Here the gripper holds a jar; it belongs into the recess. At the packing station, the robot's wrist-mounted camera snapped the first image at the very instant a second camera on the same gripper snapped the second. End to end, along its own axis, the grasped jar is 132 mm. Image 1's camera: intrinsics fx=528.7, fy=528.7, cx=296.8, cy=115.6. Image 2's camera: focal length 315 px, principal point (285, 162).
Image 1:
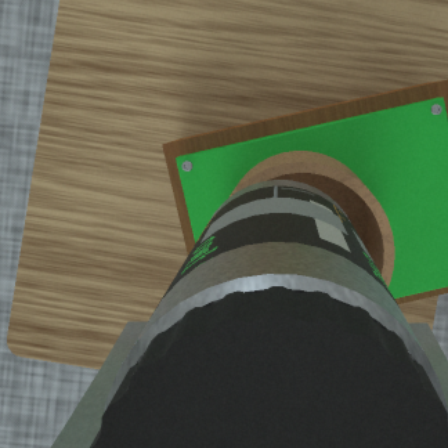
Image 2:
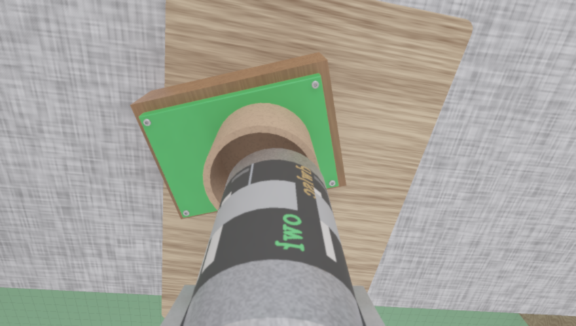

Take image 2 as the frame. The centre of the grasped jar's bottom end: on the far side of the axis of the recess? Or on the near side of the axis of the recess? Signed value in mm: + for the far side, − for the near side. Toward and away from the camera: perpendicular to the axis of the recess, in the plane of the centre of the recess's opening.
+1.7
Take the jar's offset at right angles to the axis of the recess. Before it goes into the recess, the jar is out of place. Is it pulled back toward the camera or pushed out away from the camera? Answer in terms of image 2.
Pushed out
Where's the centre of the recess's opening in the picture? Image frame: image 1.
(302, 254)
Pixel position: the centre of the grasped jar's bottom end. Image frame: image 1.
(279, 258)
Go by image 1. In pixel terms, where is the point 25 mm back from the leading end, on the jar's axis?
(279, 278)
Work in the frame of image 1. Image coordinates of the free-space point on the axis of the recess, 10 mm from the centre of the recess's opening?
(302, 261)
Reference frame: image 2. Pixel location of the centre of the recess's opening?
(262, 180)
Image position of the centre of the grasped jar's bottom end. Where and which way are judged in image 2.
(276, 192)
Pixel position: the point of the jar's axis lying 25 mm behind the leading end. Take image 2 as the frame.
(275, 214)
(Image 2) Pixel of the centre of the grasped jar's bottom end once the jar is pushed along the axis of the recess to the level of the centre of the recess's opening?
(275, 183)
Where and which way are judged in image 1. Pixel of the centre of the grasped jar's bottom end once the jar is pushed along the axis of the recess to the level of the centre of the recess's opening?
(280, 249)
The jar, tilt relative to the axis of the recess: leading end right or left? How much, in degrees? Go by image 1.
1° left
